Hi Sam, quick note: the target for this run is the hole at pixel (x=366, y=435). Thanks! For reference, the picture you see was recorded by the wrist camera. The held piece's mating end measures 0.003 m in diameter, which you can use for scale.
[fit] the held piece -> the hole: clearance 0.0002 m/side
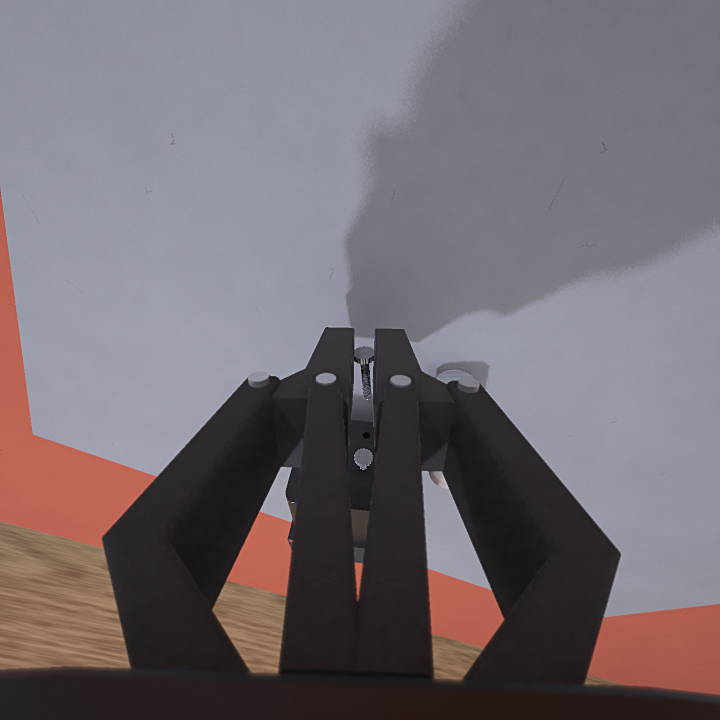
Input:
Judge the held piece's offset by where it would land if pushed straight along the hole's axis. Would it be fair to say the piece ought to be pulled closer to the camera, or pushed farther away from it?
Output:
pushed

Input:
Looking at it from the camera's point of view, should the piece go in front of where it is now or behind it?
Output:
behind

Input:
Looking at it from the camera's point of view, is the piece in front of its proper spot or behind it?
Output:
front

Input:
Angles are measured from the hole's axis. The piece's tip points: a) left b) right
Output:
b

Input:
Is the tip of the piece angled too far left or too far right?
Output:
Too far right

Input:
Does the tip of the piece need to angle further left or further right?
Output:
Further left

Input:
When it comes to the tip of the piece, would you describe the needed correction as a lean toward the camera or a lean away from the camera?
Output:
Away

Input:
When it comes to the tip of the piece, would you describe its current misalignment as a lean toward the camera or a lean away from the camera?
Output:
Toward

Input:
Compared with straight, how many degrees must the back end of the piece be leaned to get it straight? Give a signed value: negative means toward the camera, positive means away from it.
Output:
-5°
